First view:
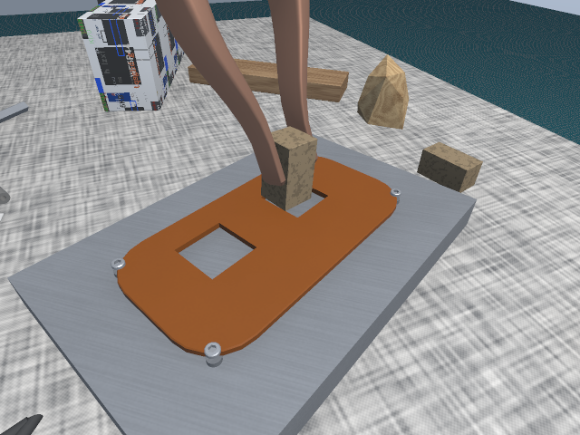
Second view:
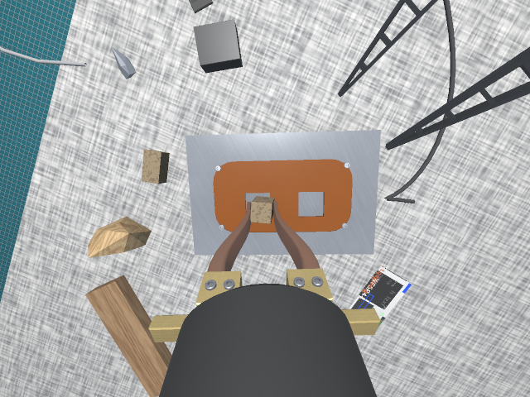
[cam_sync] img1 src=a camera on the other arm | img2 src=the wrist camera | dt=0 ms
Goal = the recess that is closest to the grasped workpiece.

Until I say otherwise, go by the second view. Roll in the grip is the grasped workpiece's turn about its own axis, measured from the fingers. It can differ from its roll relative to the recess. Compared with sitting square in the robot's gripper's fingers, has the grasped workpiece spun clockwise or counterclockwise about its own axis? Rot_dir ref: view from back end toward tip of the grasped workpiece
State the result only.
Clockwise
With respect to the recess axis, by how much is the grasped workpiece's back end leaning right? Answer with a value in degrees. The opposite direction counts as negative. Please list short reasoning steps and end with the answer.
Tip at (264, 205)
20 mm back along its center line: (262, 210)
If it were straight, that would be at (263, 210)
The difference has a component of 1.6 px left
At about 1.29 px/mm, that's 1.6 / 1.29 = 1.2 mm
Its back end leans asin(1.2 / 20) = 3° that way, so its tip points right
Answer: -3
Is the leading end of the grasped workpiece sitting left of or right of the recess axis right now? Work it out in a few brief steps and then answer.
Tip at (264, 205), recess at (257, 205)
Gap along the axis ≈ 3.0 mm
Pushed straight in, it lands at (265, 204)
Its miss has a component of 7.2 px right
Scale that way ≈ 1.13 px/mm
Offset = 7.2 / 1.13 = 6.4 mm
Answer: Right
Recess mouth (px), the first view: (294, 196)
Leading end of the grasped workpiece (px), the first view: (286, 197)
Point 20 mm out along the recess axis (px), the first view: (296, 158)
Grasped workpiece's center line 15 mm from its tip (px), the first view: (288, 167)
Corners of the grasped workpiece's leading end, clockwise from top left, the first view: (261, 195), (286, 184), (310, 198), (285, 211)
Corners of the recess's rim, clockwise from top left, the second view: (245, 193), (270, 192), (270, 217), (246, 217)
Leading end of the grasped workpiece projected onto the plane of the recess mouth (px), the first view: (285, 202)
